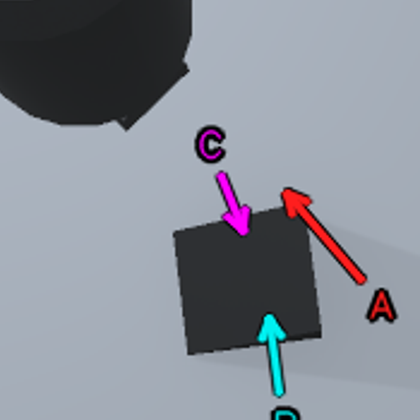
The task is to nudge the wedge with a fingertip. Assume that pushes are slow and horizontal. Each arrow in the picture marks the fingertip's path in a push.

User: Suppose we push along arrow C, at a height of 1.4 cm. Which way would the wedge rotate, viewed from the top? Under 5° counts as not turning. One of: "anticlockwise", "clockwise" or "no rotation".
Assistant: no rotation

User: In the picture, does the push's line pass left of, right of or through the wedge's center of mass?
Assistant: Through it

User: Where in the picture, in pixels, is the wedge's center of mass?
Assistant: (264, 279)

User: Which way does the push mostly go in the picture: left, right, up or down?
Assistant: down
